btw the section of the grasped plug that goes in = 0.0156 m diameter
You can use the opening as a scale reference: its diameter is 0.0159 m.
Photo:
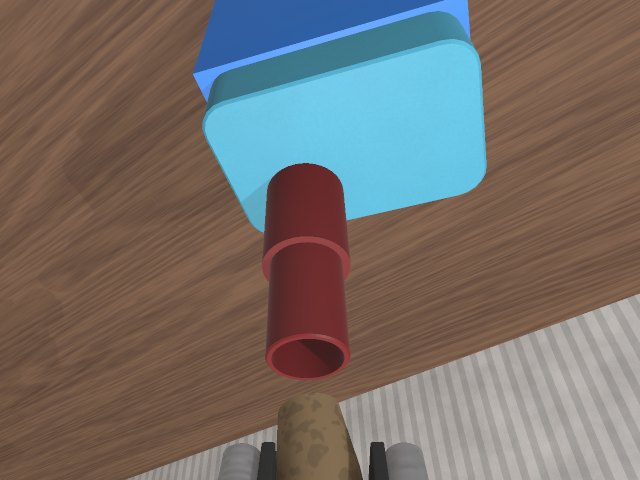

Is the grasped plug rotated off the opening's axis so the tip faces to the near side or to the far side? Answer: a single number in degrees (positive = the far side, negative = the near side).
4

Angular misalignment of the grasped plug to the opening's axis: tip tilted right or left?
Left

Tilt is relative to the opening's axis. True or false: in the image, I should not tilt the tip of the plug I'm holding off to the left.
True

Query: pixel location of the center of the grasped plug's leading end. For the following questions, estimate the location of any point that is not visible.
(308, 410)

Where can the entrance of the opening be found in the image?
(307, 359)

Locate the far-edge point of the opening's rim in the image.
(308, 378)

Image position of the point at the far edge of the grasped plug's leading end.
(309, 425)

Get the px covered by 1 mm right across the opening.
4.6

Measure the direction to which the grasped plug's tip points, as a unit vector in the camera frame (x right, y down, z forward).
[-0.14, -0.65, 0.74]

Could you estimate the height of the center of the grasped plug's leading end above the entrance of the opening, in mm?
11.6 mm

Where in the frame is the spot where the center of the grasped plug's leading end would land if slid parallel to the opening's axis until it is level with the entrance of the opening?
(307, 359)
